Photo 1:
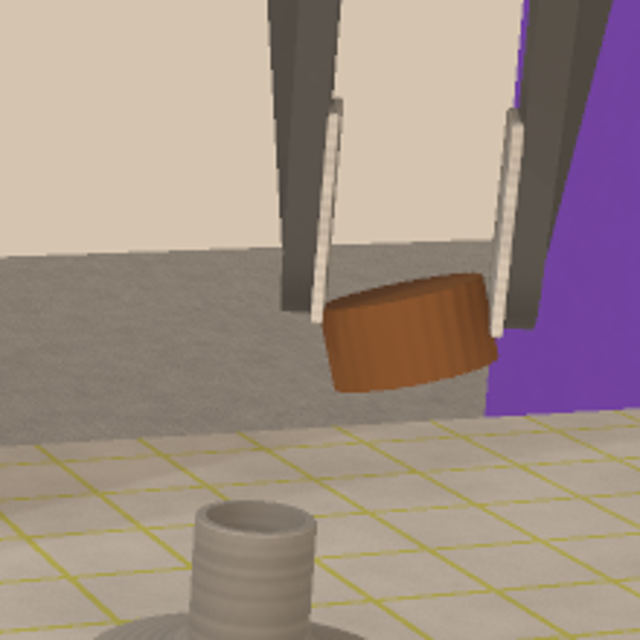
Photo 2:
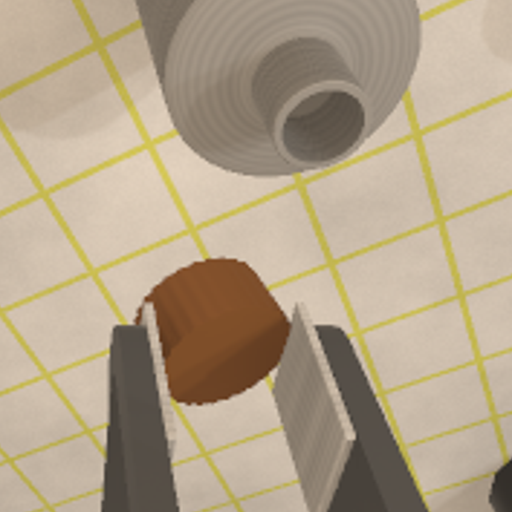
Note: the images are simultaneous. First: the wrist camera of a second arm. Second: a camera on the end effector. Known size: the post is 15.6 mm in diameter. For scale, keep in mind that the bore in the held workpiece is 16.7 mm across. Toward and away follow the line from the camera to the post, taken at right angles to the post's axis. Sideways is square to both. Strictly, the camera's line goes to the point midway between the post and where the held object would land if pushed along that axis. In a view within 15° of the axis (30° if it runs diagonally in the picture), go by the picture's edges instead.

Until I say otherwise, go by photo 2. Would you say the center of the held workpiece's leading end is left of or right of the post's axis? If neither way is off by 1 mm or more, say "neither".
Left
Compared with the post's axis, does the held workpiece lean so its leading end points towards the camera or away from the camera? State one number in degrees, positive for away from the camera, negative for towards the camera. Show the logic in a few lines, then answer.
If it were straight, the held workpiece would be seen about 42° from end-on
It's seen about 52° from end-on
Its back end leans 52 - 42 = 10° away from the camera, so its leading end points towards the camera
Final answer: -10
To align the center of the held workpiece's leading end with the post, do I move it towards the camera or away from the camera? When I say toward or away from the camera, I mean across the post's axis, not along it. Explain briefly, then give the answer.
Photo 2: leading end at (196, 309), post at (323, 127)
Photo 1: leading end at (415, 373), post at (255, 516)
Let g be the gap along the axis, d the offset away from photo 2's camera, and s the offset to the right in photo 2
s ≈ -28.2 mm
In photo 2 it looks 15.7 mm out along the axis: 0.56 g + 0.82 d + 0.14 s = 15.7
In photo 1 it looks 20.9 mm out along the axis: 0.96 g + 0.27 d - 0.12 s = 20.9
Solving: g = 14.2 mm, d = 14.2 mm
Final answer: Towards
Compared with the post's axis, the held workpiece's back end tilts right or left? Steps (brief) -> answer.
Leading end at (196, 309)
10 mm back along its center line: (222, 352)
If it were straight, that would be at (207, 350)
The difference has a component of 13.0 px right
At about 6.51 px/mm, that's 13.0 / 6.51 = 2.0 mm
Its back end leans asin(2.0 / 10) = 12° that way, so its leading end points left
Final answer: Right
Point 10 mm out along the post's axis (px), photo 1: (260, 441)
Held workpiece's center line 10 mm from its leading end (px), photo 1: (401, 301)
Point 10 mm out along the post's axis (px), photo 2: (341, 160)
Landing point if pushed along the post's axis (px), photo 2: (183, 256)
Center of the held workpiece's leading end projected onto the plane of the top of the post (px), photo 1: (407, 475)
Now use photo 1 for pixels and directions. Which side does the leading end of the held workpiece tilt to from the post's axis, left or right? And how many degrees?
Right, 15°
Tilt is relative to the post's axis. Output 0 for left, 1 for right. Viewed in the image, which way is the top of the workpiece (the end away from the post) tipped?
0
